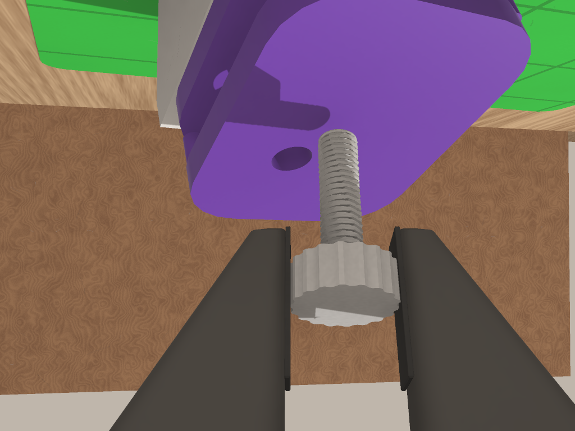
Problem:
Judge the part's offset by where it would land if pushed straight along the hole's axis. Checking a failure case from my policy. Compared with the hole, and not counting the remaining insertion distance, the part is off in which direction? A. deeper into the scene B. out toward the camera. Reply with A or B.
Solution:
B
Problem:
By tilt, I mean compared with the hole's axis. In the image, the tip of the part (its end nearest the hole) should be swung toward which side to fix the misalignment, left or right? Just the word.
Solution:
left
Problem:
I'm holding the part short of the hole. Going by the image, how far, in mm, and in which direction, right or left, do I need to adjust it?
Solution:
10 mm, left
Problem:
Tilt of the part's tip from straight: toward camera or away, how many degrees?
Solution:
Away, 4.2°
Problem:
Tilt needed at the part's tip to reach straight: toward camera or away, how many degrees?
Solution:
Toward, 4.2°
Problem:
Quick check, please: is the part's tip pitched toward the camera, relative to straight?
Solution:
No
